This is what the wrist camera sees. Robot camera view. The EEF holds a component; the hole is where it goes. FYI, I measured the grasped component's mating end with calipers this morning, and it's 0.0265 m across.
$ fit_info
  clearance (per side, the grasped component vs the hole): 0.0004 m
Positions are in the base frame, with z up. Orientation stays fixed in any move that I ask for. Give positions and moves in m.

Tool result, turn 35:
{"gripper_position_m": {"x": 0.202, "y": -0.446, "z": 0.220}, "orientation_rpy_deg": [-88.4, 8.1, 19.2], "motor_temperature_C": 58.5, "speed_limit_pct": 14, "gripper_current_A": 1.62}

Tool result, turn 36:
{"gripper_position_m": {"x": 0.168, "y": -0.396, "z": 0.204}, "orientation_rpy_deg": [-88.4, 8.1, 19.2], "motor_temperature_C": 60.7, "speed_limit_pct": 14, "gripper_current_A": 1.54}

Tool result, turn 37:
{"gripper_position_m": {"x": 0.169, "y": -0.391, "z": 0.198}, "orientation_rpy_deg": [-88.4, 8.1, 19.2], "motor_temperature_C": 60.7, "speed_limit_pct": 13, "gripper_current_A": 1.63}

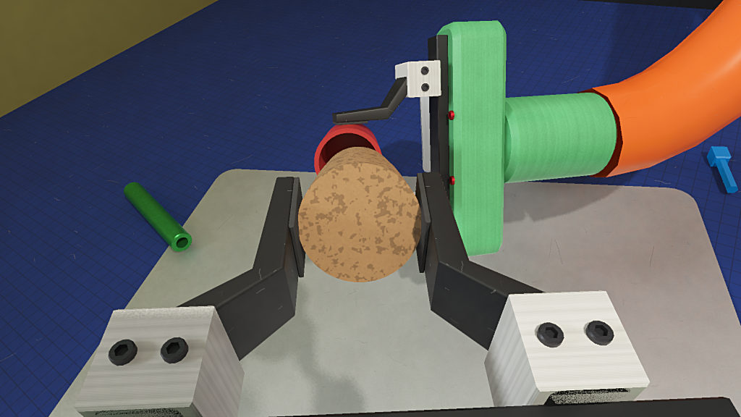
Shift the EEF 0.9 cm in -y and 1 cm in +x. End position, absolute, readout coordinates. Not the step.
{"x": 0.179, "y": -0.400, "z": 0.198}
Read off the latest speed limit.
13%
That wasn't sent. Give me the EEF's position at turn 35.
{"x": 0.202, "y": -0.446, "z": 0.220}
